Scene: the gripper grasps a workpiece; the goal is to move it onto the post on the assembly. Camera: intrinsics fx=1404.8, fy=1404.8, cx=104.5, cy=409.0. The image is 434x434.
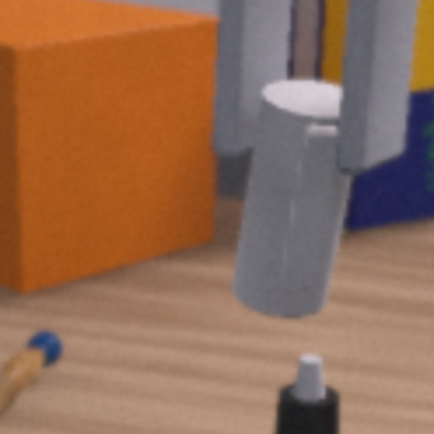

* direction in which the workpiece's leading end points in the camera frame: [-0.09, 0.84, 0.54]
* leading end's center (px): (278, 295)
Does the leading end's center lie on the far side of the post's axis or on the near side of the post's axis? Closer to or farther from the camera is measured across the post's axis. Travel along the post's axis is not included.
far side
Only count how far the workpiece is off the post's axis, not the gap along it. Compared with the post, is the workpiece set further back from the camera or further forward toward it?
Further back
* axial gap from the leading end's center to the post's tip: 8.2 mm
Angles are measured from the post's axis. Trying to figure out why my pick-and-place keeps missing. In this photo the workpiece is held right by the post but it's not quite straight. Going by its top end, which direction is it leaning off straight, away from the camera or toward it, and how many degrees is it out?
Toward the camera, 8°
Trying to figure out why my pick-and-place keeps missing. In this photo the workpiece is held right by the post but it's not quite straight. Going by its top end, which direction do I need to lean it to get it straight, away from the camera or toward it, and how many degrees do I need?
Away from the camera, 8°
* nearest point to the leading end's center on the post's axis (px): (313, 305)
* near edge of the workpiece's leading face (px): (276, 317)
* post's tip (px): (310, 358)
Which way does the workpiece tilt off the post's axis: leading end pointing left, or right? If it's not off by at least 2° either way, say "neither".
left
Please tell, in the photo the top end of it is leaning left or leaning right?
right
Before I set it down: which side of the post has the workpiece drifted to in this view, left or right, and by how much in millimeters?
Left, 5.0 millimeters
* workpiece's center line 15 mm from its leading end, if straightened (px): (283, 194)
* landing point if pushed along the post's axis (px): (276, 348)
